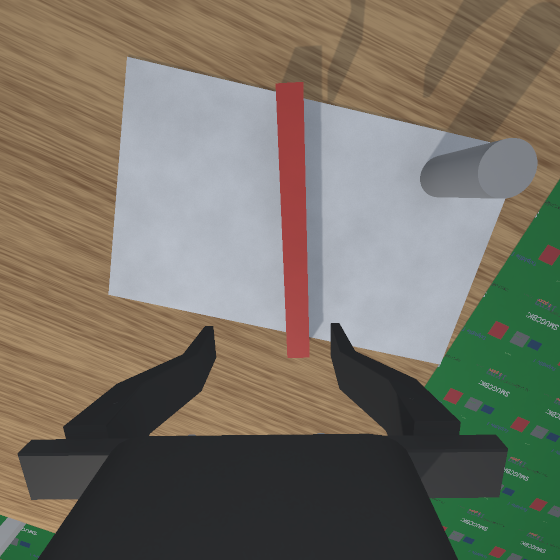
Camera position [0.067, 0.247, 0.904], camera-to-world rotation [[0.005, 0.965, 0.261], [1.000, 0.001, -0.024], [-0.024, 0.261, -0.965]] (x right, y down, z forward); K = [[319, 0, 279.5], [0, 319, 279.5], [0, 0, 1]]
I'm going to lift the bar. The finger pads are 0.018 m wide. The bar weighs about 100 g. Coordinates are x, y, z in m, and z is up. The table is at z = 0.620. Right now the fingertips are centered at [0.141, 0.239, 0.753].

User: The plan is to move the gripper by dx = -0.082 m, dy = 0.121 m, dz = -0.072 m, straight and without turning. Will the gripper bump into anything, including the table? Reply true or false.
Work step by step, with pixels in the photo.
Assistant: Path of the gripper's tip: [272, 340] to [459, 179]
Height above the table: 0.133 m to 0.061 m
After 0.124 m, a finger hits the solid steel cylinder at [487, 194].
Answer: true

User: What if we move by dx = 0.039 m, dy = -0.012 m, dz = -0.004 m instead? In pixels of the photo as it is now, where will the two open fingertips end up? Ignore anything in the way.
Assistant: [199, 401] and [305, 400]

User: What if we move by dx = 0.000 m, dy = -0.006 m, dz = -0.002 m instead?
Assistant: [203, 340] and [318, 338]
